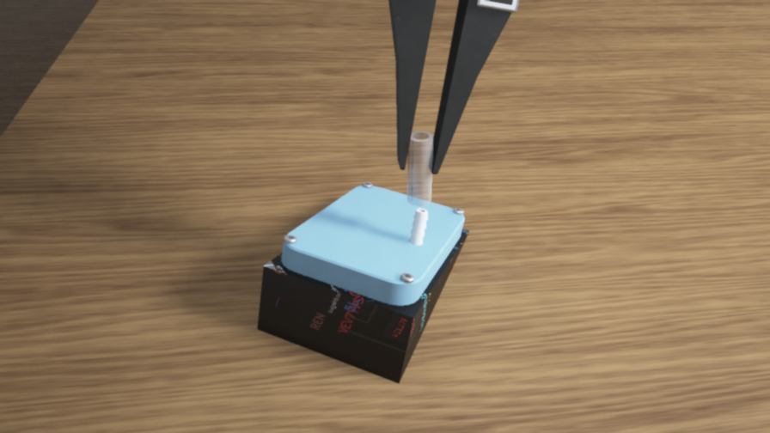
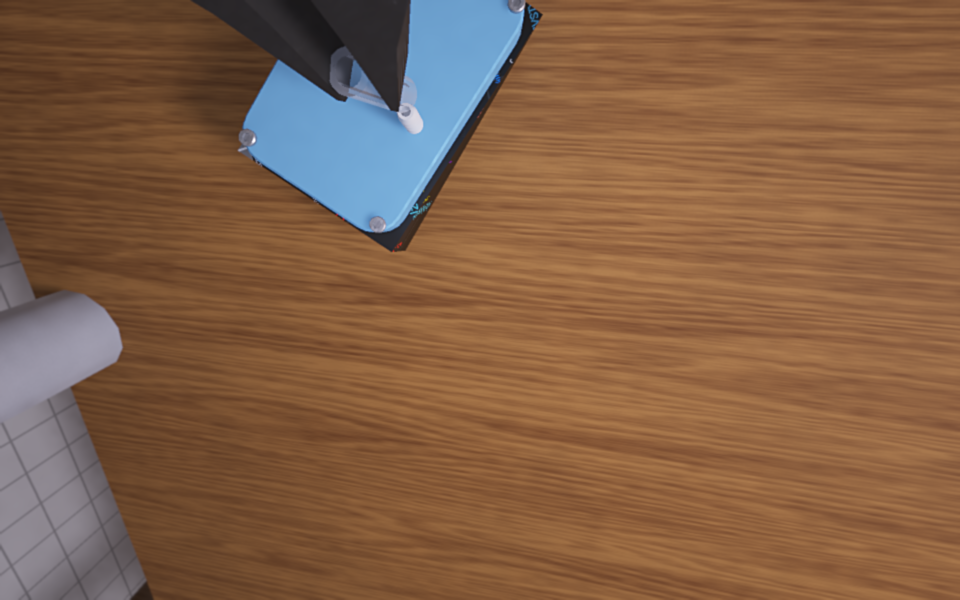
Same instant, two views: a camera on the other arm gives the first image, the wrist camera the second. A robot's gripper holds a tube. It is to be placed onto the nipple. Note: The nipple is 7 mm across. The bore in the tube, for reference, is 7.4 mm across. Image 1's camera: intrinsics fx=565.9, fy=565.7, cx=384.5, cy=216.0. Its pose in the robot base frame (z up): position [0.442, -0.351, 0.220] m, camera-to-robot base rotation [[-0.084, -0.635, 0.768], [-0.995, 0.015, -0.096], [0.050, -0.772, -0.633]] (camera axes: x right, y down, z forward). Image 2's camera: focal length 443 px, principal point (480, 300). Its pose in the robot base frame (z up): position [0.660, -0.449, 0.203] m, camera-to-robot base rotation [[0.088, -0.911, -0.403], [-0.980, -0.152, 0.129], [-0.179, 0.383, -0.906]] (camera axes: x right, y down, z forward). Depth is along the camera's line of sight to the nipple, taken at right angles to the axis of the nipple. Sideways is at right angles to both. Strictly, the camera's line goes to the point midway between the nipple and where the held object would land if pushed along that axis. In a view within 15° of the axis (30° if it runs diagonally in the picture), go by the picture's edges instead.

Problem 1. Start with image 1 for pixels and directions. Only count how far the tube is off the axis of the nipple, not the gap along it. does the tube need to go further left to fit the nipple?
no

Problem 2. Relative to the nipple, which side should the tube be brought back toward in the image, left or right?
Right

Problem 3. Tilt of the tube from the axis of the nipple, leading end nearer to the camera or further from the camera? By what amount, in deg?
12° further

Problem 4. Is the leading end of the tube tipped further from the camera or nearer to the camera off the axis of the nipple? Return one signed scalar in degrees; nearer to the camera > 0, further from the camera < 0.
-12

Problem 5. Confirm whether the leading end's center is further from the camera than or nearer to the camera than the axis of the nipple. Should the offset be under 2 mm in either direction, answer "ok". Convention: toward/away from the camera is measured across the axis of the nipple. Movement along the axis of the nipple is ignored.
Further

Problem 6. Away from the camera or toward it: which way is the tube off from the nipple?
away
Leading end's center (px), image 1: (419, 200)
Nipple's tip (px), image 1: (421, 210)
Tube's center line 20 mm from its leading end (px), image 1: (420, 164)
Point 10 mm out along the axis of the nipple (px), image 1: (425, 191)
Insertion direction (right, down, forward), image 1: [-0.16, 0.91, 0.39]
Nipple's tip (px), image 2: (405, 111)
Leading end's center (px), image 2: (400, 93)
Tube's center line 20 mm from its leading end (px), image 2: (373, 82)
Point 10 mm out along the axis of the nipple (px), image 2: (400, 102)
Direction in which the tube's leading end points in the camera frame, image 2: [0.22, -0.27, 0.94]
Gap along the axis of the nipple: 3.7 mm
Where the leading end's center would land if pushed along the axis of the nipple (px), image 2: (402, 97)
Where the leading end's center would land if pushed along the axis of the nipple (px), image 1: (417, 206)

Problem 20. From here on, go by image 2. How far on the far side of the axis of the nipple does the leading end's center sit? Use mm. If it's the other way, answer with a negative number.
4.3
